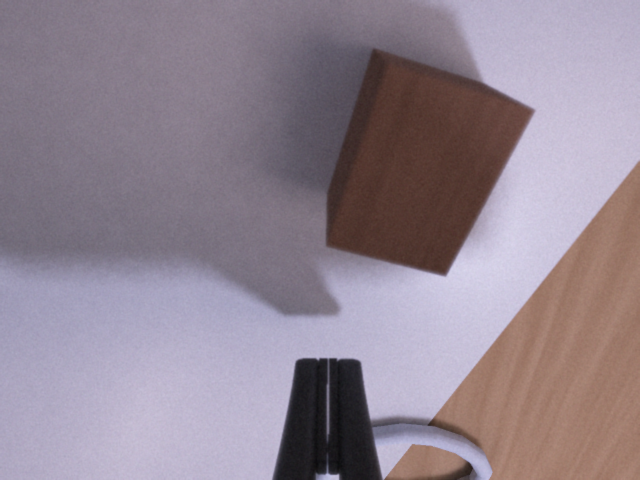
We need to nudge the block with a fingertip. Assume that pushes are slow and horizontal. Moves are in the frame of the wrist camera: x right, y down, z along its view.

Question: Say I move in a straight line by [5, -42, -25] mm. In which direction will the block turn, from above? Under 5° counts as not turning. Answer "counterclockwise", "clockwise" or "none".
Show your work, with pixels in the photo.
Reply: The push goes from [328, 363] to [355, 201].
In the photo, it goes mostly up.
The center of mass is at [409, 160].
The push's line passes left of the center of mass.
Pushing up, left of the center of mass, turns it clockwise.
Answer: clockwise
